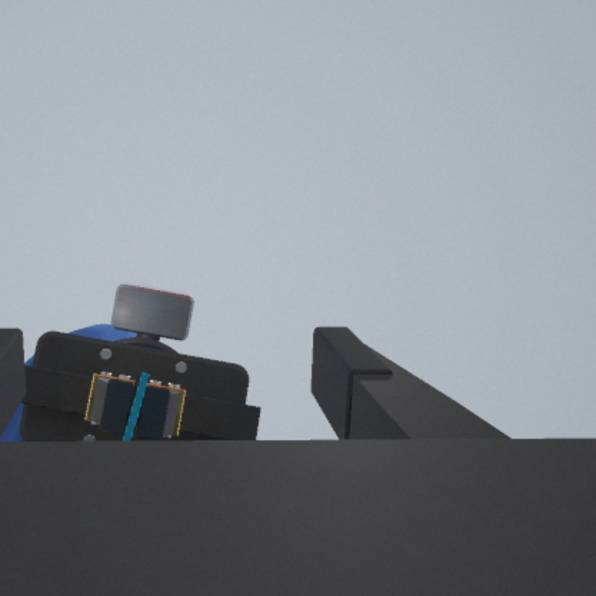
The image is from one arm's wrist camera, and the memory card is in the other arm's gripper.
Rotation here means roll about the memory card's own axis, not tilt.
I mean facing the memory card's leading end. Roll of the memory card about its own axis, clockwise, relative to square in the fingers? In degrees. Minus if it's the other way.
6

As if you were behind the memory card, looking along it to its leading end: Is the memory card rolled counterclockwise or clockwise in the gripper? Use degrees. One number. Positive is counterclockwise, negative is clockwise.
6

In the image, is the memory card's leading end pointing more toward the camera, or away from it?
toward

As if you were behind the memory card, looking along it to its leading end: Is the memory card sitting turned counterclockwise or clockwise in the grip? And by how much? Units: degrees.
6° counterclockwise

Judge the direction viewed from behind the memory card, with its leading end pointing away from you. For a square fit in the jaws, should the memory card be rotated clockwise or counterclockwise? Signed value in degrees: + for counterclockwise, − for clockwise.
-6
